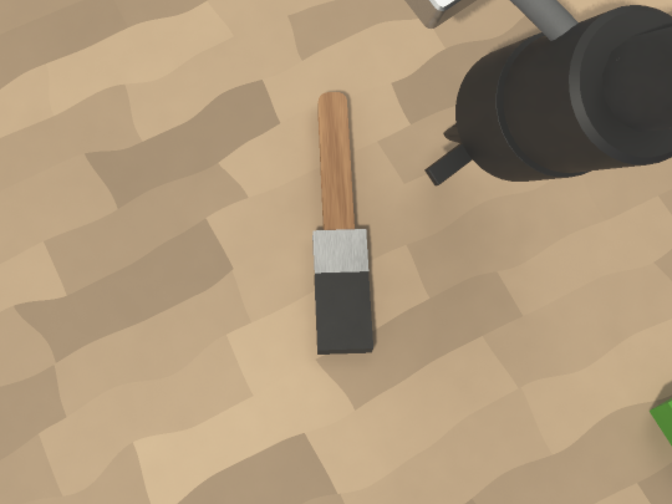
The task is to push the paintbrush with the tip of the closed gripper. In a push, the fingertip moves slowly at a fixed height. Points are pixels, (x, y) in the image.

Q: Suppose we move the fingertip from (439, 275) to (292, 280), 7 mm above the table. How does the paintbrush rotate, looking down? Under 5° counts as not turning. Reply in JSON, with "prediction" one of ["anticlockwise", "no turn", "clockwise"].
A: {"prediction": "clockwise"}
